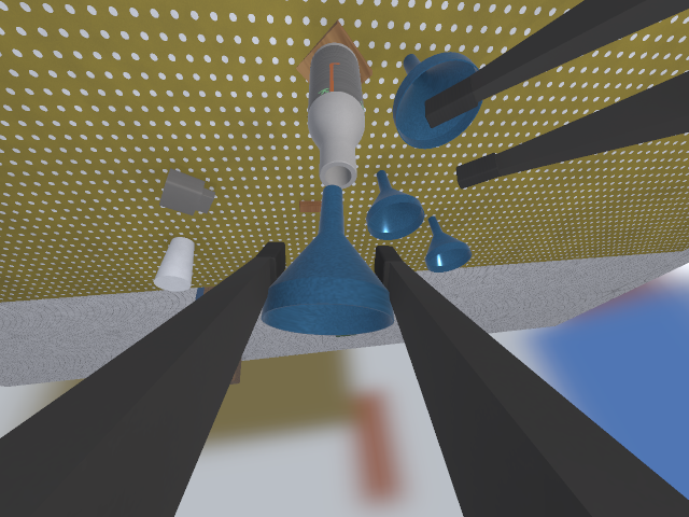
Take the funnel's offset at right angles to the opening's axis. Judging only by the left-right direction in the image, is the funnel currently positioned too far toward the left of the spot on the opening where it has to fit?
Yes
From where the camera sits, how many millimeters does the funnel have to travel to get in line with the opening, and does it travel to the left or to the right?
3.4 mm, to the right
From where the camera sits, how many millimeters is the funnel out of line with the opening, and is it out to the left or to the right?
3.4 mm, to the left
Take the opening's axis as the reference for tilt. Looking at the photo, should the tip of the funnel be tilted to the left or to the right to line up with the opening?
To the left.
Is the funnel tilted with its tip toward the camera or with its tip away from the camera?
It's tilted 2° with its tip toward the camera.
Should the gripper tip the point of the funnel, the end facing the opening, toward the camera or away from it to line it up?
Away from it
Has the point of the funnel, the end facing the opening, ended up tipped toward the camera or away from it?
Toward the camera
